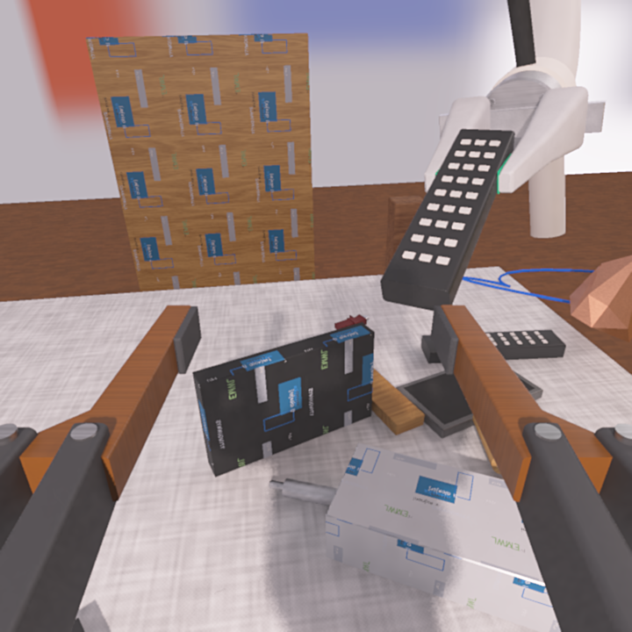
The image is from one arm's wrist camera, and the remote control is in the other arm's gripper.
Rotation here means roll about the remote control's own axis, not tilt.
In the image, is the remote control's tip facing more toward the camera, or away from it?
toward
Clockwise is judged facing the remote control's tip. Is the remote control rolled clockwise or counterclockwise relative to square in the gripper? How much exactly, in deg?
clockwise, 6.6 deg
